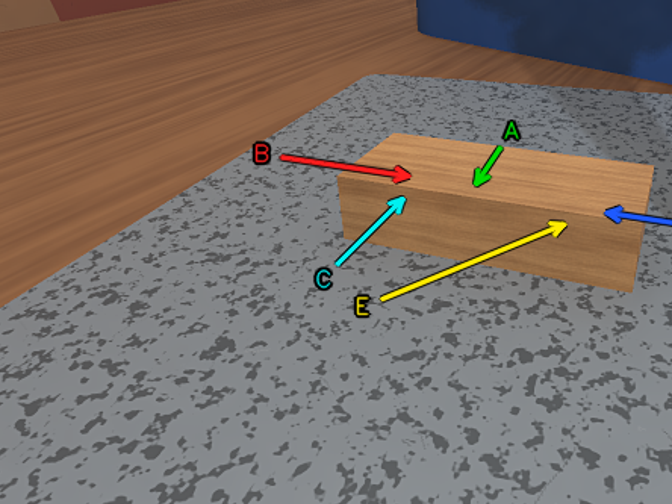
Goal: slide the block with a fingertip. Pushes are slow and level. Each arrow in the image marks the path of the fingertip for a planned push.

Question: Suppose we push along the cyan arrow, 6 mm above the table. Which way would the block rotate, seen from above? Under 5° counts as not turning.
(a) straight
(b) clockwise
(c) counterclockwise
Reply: b
